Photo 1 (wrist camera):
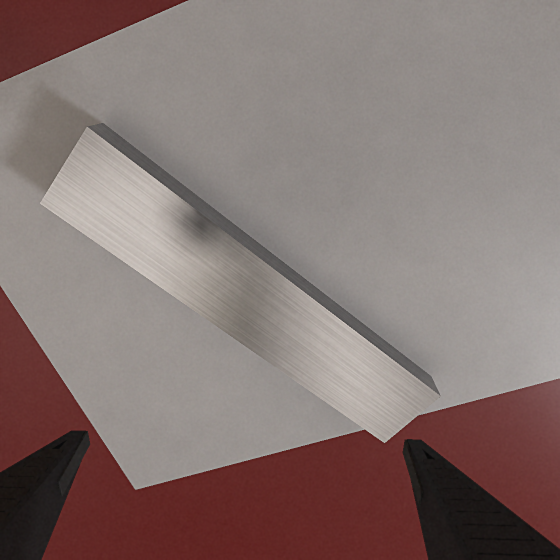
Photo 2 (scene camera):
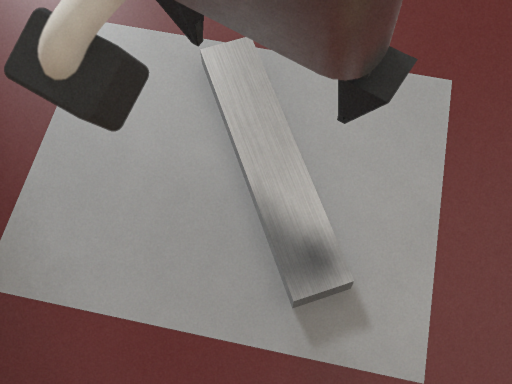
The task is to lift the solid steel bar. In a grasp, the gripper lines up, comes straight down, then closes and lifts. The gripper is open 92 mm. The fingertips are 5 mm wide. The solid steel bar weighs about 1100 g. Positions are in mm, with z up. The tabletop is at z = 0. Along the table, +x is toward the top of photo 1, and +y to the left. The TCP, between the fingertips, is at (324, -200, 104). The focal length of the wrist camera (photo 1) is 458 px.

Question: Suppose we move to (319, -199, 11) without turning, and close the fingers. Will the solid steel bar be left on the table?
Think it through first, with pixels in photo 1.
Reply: Open fingertips: (165, 307) and (355, 312)
Their height above the table: 11 mm
Way in: clear.
The fingers overlap it by 6 mm from their tips.
They meet a corner or a slope.
That's too steep for friction to hold.
Answer: Yes.
